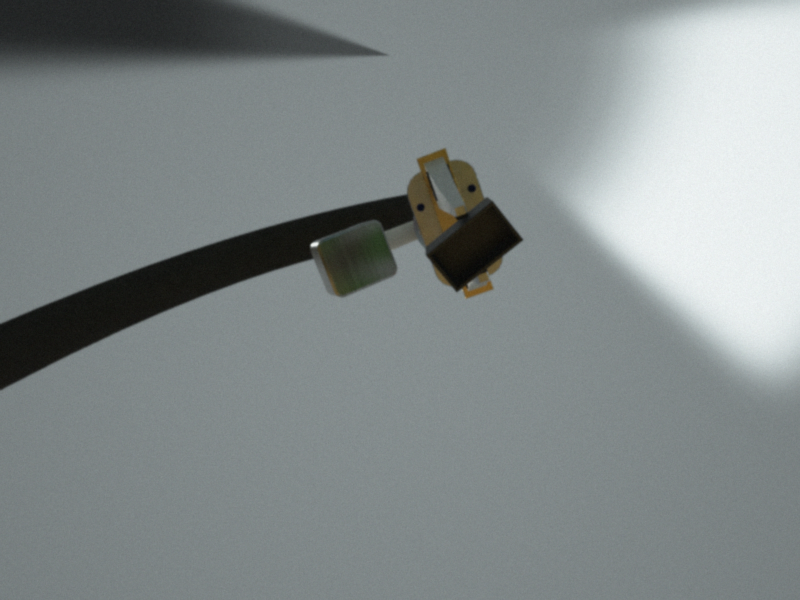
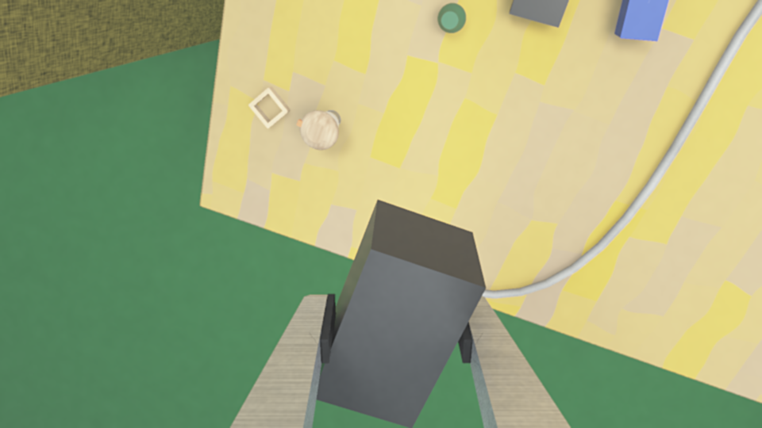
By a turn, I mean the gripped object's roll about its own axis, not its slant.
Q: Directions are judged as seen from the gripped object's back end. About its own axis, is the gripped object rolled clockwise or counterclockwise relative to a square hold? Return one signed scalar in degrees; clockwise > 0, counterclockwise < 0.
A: 20

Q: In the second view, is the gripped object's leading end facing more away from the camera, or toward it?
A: away
